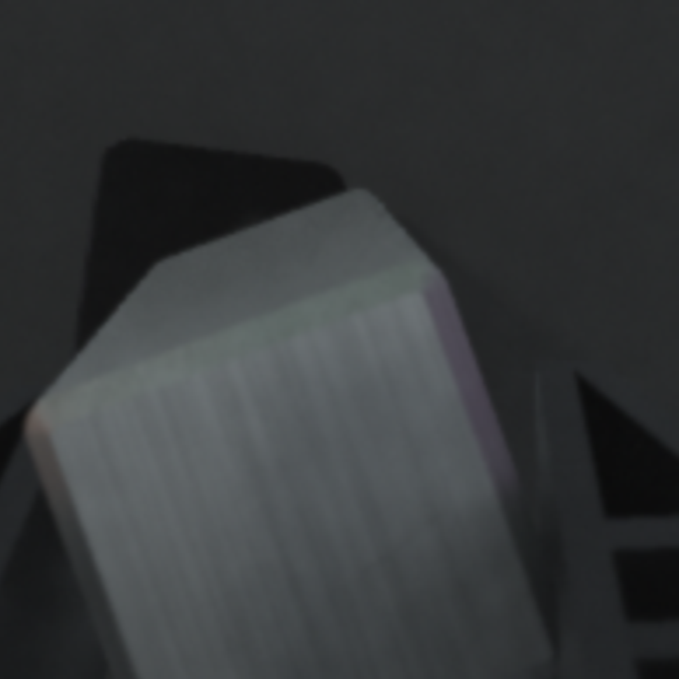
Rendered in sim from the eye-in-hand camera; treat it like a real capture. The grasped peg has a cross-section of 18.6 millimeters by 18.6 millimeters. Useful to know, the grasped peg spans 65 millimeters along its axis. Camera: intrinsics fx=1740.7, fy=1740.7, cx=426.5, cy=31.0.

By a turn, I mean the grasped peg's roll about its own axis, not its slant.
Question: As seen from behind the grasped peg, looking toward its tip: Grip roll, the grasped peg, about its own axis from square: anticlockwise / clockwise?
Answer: Anticlockwise
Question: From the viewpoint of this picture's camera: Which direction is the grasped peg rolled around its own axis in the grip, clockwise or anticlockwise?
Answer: Anticlockwise
